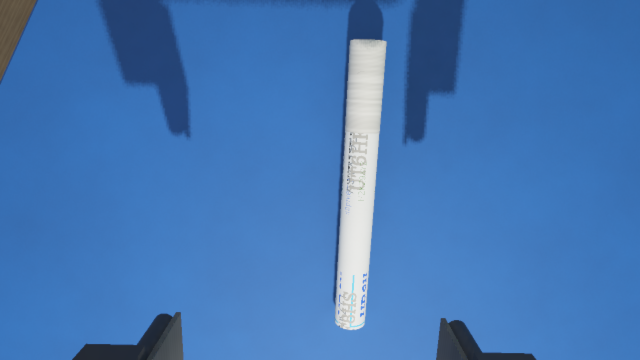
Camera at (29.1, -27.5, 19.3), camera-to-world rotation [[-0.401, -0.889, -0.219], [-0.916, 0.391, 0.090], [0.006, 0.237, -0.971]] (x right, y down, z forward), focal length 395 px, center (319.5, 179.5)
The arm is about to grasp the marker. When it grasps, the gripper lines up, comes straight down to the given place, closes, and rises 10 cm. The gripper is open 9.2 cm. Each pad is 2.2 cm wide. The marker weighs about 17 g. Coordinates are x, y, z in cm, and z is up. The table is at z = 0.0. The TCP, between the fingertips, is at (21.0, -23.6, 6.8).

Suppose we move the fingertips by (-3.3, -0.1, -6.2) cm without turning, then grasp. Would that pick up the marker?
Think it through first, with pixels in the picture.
Open fingertips: (253, 314) and (426, 317)
Their height above the table: 0.6 cm
Way in: clear.
The fingers overlap it by 1.0 cm from their tips.
Width at the pads: 1.6 cm
Once gripped, the pads press on it head-on.
Weight: about 17 g
Center of mass: (358, 192), 6.6 cm horizontally from the middle of where it's gripped
The pads can hold that.
Answer: Yes
